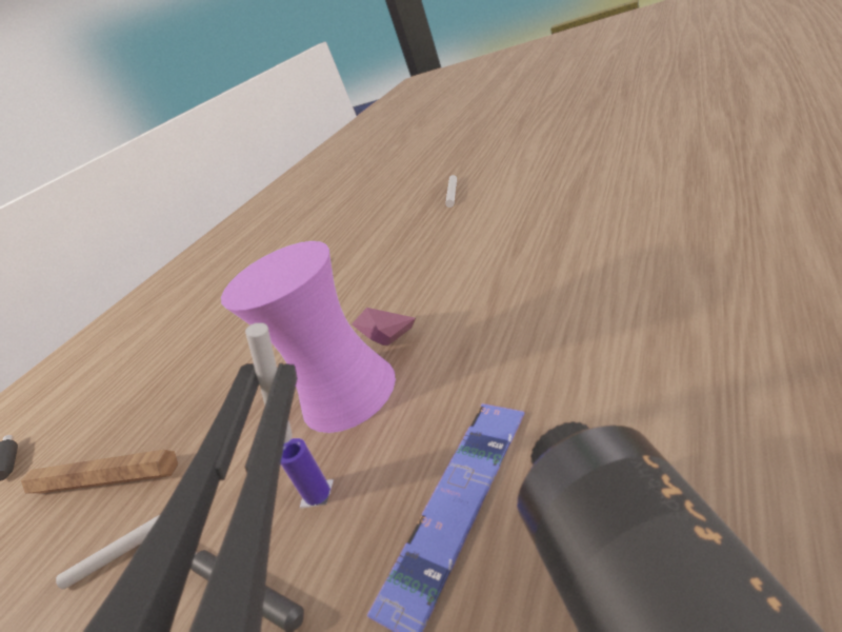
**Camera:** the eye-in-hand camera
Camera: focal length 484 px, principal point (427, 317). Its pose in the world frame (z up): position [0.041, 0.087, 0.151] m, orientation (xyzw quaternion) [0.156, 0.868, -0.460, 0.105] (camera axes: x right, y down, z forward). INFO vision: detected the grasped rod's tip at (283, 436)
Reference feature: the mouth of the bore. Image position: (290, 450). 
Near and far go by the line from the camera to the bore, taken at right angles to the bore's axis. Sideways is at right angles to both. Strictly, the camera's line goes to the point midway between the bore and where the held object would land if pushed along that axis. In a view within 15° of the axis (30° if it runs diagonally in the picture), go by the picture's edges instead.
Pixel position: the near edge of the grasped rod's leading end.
(286, 442)

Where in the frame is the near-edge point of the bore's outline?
(294, 455)

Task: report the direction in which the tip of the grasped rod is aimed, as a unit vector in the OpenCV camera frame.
[-0.02, 0.80, 0.60]

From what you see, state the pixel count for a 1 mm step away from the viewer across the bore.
1.8

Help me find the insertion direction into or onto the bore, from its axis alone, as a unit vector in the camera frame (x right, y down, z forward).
[0.22, 0.79, 0.58]

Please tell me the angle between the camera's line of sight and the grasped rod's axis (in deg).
41°

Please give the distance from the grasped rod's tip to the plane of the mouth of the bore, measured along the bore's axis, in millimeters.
7.9 mm

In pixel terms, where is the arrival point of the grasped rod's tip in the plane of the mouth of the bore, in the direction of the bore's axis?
(291, 450)

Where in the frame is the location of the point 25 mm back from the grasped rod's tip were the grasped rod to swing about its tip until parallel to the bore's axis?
(254, 389)

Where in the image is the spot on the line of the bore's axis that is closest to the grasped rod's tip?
(282, 436)

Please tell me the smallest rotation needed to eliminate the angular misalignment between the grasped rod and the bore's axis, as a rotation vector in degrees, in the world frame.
[3, 13, 0]

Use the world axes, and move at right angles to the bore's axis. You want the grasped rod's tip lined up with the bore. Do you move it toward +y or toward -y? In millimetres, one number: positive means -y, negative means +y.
0.0

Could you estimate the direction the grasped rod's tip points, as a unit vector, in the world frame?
[0.33, -0.08, -0.94]

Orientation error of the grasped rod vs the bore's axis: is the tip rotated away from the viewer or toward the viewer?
away

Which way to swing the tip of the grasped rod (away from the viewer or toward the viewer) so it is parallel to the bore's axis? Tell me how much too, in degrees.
toward, 8°

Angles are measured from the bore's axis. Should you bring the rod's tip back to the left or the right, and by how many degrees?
The right, 11°

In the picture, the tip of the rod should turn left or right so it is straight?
right

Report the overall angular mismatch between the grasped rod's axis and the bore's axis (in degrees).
14°
